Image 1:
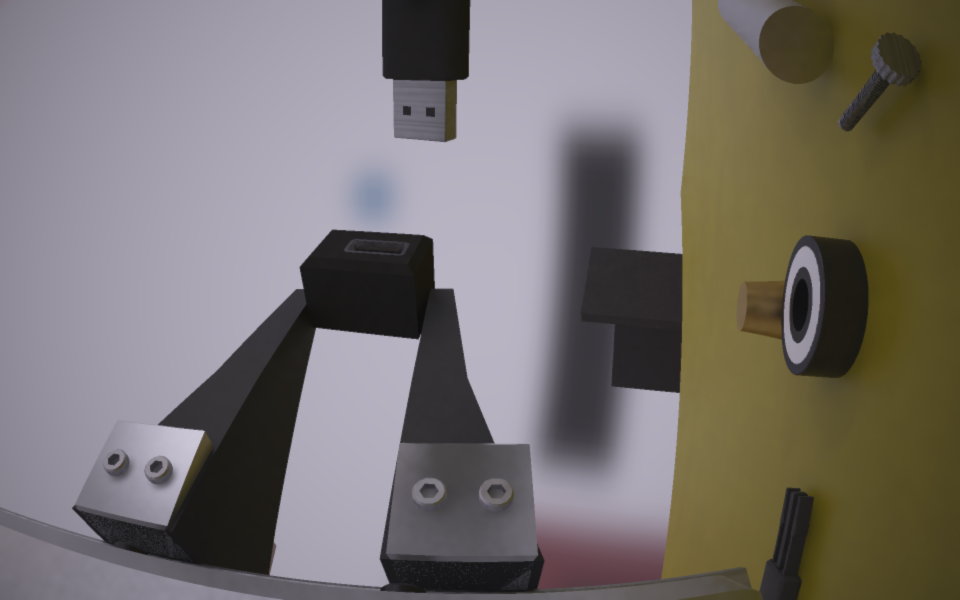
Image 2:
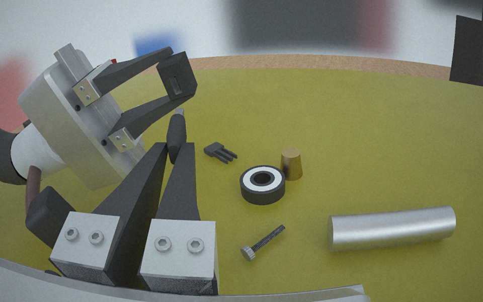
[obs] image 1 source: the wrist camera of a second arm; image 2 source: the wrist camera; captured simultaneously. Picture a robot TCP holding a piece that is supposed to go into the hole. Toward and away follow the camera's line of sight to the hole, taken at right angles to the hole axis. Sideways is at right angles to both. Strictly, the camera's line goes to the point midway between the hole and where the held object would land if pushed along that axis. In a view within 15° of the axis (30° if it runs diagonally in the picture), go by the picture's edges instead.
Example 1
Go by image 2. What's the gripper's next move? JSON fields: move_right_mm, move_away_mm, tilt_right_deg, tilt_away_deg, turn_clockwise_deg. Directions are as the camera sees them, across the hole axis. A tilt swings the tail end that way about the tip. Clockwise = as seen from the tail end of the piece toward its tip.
{"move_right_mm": -9.6, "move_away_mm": -5.9, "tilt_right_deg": -4, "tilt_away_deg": 3, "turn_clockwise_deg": -17}

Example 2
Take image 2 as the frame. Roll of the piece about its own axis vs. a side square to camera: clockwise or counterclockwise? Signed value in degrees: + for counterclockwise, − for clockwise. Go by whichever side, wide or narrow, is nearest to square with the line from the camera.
13
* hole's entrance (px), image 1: (376, 247)
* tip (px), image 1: (424, 138)
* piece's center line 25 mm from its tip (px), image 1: (425, 12)
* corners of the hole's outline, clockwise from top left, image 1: (354, 240), (406, 244), (400, 254), (346, 250)
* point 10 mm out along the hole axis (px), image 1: (372, 204)
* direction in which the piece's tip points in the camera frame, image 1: [-0.02, 0.88, 0.47]
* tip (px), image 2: (180, 117)
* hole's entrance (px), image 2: (175, 85)
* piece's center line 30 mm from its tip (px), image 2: (175, 148)
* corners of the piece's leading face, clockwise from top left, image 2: (175, 107), (183, 107), (185, 126), (177, 126)
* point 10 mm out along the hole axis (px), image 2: (172, 92)
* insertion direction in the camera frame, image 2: [-0.03, -0.61, 0.79]
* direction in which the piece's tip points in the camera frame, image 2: [-0.12, -0.59, 0.80]
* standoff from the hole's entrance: 23 mm
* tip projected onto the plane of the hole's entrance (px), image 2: (186, 98)
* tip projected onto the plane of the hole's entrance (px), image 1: (428, 243)

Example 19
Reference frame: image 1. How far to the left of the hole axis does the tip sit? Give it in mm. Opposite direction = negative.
-11
